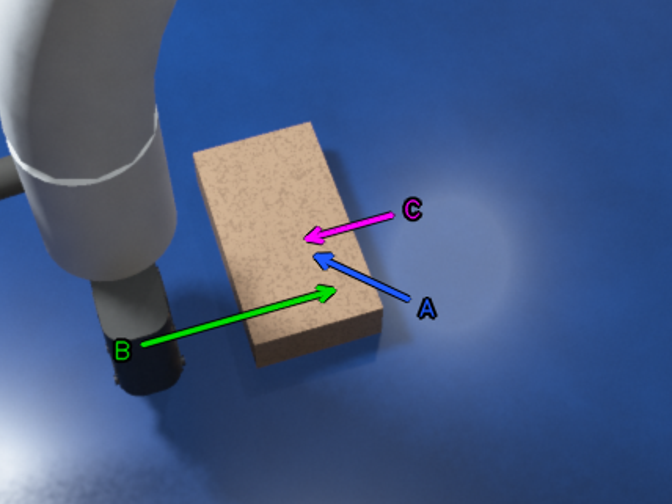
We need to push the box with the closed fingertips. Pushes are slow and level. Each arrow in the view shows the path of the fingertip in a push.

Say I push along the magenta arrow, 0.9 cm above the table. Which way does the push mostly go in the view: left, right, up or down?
left

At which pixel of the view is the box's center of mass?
[284, 240]

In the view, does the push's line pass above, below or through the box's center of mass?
Through it

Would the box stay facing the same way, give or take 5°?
Yes.
